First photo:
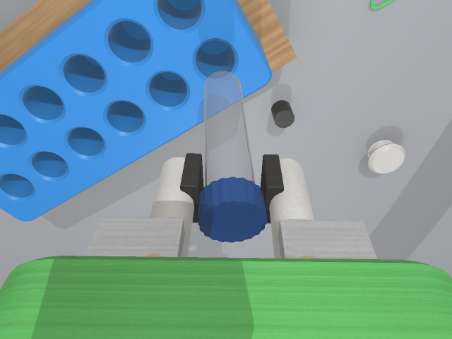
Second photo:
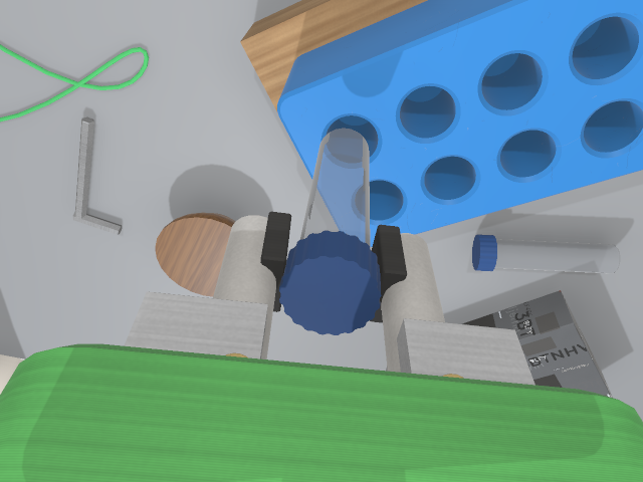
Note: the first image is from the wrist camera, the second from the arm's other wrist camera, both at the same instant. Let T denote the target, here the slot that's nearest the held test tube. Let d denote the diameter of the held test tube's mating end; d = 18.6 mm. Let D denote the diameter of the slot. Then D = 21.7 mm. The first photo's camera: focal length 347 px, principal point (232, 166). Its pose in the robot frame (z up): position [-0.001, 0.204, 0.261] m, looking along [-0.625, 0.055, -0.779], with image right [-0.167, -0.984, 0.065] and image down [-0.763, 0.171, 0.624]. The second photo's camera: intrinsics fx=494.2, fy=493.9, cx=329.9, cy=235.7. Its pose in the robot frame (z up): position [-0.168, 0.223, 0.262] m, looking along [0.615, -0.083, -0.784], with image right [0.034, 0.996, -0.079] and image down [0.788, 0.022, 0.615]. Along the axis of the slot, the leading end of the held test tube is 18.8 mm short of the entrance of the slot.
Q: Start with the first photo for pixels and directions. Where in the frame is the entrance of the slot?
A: (215, 61)

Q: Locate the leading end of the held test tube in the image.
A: (222, 86)

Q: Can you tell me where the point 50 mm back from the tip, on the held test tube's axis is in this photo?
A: (227, 152)

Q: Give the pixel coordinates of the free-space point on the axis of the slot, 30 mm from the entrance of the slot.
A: (217, 86)

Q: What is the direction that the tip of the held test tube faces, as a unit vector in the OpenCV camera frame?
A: [-0.06, -0.70, 0.71]

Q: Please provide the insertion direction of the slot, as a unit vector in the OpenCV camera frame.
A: [-0.06, -0.62, 0.78]

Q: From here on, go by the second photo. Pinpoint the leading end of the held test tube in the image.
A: (344, 151)

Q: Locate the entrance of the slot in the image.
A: (351, 142)

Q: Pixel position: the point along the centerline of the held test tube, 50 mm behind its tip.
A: (337, 218)

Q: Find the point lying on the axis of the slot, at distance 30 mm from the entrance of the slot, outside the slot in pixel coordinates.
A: (347, 180)

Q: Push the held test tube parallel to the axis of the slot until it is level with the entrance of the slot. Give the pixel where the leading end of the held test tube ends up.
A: (346, 128)

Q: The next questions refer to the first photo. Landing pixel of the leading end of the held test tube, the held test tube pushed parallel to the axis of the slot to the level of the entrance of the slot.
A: (221, 71)

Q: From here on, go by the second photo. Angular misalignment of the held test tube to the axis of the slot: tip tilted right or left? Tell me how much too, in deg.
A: left, 1 degree

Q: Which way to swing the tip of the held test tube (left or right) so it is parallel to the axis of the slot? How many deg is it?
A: right, 1 degree

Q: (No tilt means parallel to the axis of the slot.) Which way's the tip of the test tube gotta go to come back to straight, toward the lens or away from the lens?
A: Toward

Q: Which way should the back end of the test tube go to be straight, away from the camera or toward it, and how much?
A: Away from the camera, 6 degrees.

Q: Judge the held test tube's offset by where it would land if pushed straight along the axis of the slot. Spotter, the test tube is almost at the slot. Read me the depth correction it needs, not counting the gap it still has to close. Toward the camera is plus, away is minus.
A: -5.7 mm

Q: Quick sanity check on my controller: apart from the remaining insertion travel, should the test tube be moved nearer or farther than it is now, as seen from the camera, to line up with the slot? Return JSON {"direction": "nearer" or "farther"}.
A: {"direction": "farther"}
